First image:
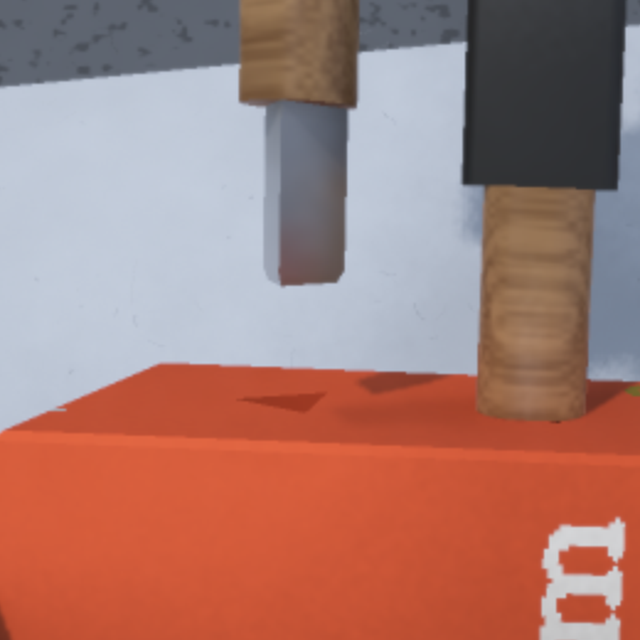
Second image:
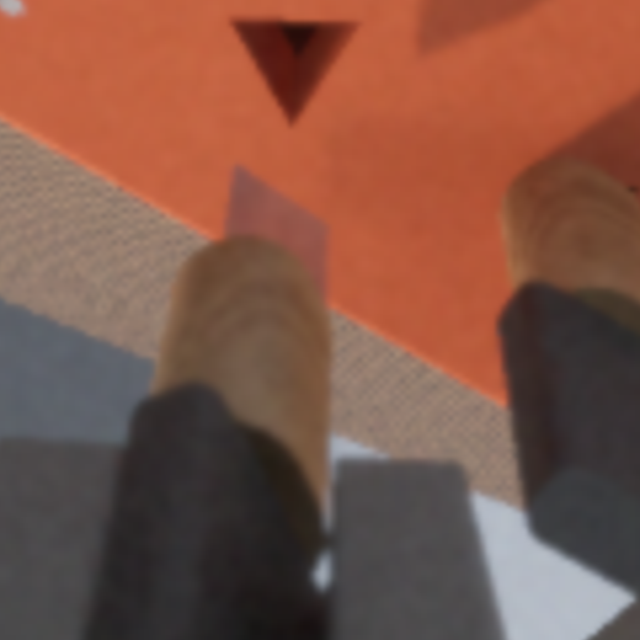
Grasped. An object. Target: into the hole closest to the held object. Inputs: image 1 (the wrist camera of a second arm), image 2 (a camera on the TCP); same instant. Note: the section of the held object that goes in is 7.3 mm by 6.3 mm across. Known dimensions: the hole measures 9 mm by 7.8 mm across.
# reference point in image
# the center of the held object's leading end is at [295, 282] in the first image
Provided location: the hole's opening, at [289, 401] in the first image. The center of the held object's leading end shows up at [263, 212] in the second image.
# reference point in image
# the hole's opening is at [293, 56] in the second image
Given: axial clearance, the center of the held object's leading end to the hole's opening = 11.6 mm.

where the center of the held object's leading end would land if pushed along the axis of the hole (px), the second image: [270, 145]

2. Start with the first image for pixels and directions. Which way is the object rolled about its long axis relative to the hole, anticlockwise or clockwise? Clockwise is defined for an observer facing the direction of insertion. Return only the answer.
clockwise
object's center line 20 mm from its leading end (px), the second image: [247, 360]

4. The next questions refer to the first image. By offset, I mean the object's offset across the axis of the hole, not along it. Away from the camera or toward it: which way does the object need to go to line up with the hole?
away

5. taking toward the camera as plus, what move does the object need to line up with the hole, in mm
-6.6 mm
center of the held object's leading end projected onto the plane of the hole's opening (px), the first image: [293, 417]
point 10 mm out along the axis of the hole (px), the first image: [291, 293]
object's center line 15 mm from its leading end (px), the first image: [298, 103]
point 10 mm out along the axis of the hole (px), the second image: [289, 108]

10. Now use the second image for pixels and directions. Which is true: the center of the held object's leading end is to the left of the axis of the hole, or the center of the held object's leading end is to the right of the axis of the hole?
left
